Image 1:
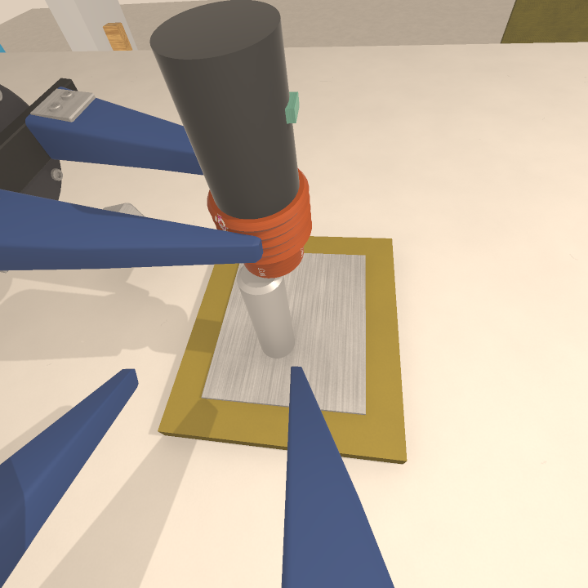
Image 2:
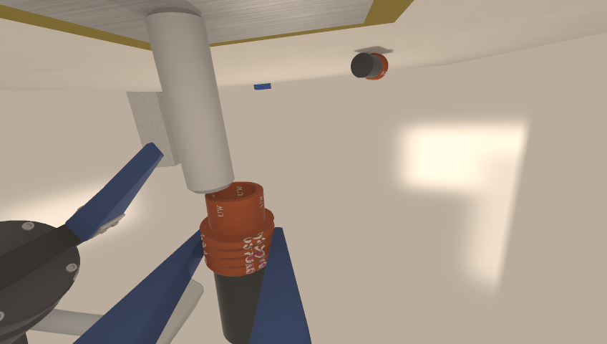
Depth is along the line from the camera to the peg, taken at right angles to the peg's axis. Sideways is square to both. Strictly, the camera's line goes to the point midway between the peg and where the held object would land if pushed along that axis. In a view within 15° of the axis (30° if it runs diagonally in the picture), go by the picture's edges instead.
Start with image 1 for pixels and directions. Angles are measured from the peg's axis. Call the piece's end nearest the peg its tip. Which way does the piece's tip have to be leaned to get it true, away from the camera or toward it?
Toward

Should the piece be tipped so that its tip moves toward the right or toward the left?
Its tip should move toward the left.

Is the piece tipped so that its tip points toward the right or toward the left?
Its tip points toward the right.

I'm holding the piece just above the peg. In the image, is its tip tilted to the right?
Yes

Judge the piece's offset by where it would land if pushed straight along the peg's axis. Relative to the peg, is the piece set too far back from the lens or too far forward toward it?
Too far back from the lens, 4.8 mm.

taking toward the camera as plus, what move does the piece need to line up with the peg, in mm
+4.8 mm

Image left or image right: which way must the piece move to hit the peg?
Image left
